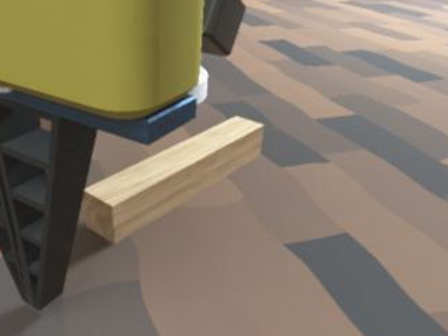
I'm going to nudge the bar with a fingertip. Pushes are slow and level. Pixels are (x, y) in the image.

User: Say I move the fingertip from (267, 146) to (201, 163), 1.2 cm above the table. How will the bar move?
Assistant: It slides, and turns counterclockwise by about 15° (seen from above).
